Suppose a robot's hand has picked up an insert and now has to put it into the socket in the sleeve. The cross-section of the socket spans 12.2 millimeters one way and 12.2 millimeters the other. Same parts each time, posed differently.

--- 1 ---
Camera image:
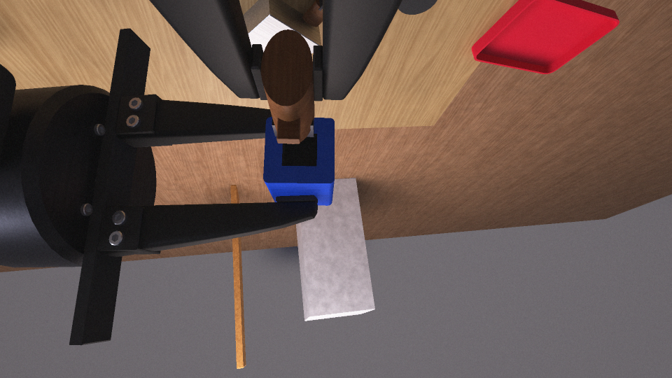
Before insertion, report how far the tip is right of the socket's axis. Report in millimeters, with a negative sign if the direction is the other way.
0.0
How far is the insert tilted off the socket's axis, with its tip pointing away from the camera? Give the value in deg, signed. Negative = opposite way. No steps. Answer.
0
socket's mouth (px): (299, 149)
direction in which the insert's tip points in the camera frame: [-0.04, 0.26, 0.97]
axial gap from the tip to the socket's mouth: 22.2 mm

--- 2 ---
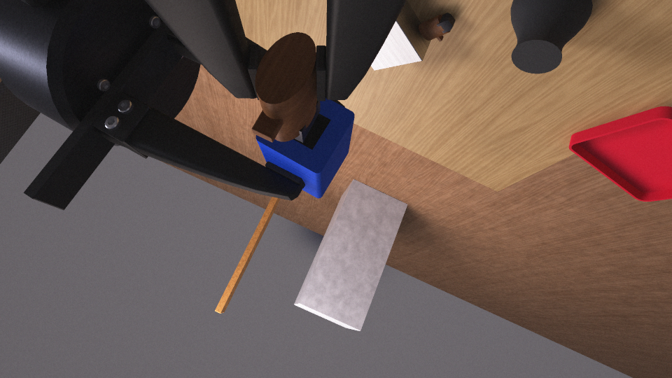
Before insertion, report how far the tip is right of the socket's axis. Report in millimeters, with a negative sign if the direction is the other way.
-3.1
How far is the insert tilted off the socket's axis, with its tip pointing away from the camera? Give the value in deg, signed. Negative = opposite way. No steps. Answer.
0
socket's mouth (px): (305, 125)
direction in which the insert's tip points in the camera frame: [-0.03, 0.25, 0.97]
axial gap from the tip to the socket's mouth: 10.8 mm

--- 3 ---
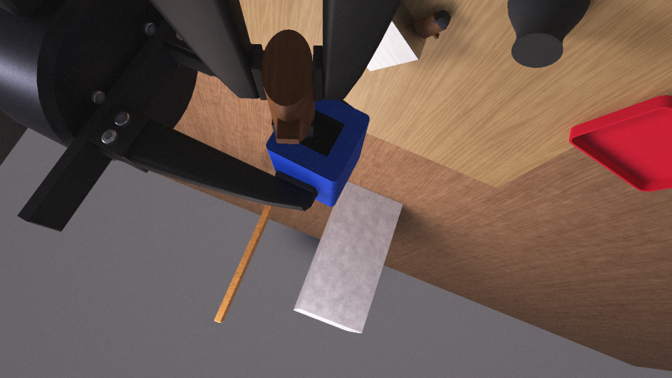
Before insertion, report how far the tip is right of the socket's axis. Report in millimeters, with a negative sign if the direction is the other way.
-6.7
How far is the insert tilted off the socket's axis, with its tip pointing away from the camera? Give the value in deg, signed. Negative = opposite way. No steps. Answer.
0
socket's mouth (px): (318, 131)
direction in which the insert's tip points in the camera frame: [-0.04, 0.26, 0.97]
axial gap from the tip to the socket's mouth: 3.7 mm

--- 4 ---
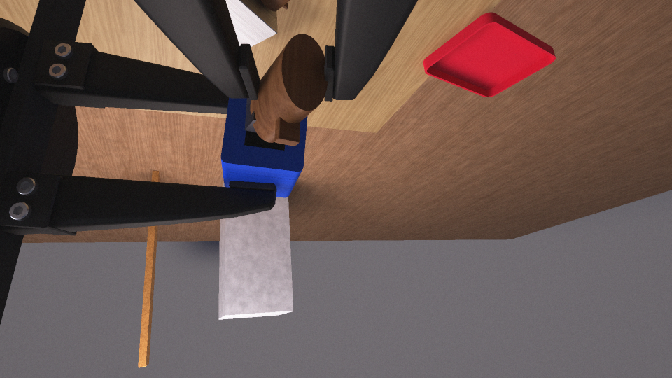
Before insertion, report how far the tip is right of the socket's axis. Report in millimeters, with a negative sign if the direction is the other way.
-2.0
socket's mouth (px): (266, 129)
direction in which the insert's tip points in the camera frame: [-0.49, 0.22, 0.84]
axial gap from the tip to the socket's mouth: 5.6 mm

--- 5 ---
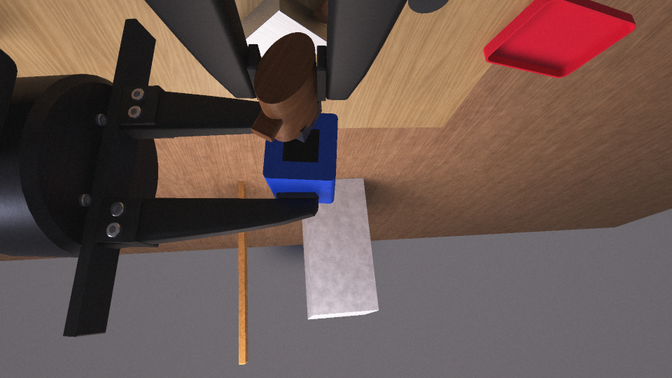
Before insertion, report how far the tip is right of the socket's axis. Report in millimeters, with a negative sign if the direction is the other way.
0.0
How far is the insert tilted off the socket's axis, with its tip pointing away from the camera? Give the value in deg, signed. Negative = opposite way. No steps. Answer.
0
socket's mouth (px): (301, 145)
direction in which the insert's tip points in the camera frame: [-0.01, 0.25, 0.97]
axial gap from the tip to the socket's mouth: 18.6 mm

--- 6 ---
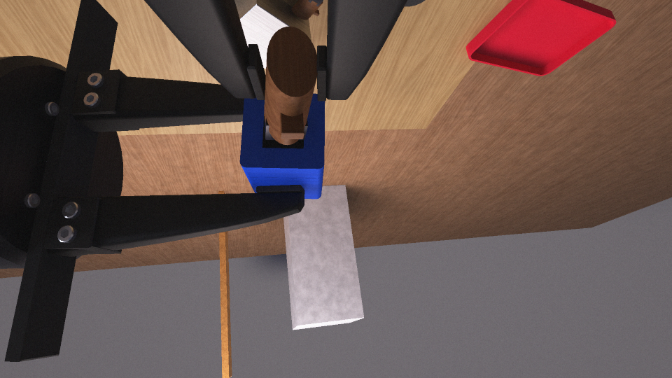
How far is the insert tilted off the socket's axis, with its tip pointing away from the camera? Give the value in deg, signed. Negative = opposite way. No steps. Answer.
-4
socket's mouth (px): (283, 129)
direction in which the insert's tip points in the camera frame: [-0.19, 0.36, 0.91]
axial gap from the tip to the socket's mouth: 1.4 mm

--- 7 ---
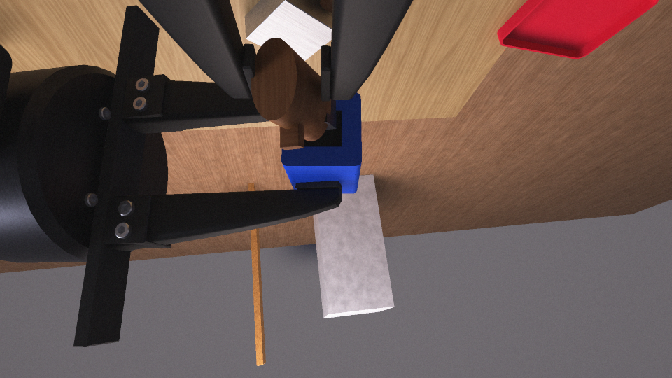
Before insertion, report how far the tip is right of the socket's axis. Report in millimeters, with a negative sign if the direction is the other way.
0.5
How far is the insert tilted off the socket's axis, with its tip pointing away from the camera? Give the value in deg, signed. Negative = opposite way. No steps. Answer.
7
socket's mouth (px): (322, 128)
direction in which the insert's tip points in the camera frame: [0.32, 0.09, 0.94]
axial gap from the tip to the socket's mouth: 5.7 mm

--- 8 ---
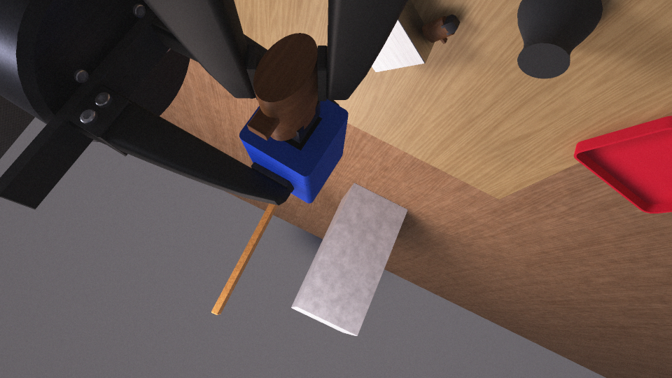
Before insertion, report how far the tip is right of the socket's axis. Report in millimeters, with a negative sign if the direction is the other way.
0.2
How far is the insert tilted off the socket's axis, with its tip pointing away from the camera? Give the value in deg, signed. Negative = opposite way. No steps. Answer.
0
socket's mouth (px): (294, 124)
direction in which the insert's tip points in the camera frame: [-0.04, 0.26, 0.97]
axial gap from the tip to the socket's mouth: 0.2 mm
